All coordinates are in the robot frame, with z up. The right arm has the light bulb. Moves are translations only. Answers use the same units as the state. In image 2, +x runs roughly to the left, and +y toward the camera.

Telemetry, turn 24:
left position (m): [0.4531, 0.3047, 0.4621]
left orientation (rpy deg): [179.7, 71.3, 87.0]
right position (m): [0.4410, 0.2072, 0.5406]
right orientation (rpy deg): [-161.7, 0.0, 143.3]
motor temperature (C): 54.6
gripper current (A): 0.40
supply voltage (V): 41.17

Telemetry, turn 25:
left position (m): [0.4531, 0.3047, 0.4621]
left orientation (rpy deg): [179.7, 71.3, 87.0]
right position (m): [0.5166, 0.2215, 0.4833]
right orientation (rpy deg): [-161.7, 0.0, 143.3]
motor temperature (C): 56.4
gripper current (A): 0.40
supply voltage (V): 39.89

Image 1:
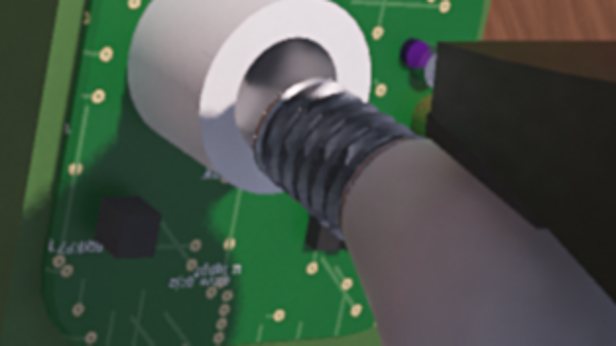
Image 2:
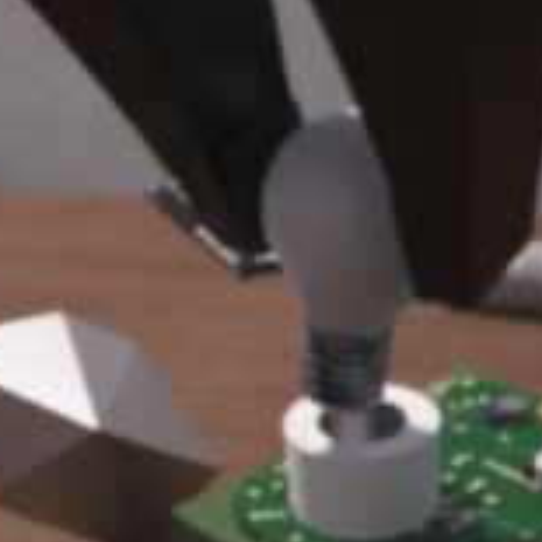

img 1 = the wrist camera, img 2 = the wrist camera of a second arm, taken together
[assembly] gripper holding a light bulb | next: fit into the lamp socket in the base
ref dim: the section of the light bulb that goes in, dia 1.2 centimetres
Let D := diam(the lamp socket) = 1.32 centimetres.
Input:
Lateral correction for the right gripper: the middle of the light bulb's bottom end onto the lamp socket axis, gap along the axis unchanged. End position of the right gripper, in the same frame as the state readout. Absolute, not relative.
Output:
[0.5141, 0.2182, 0.4833]
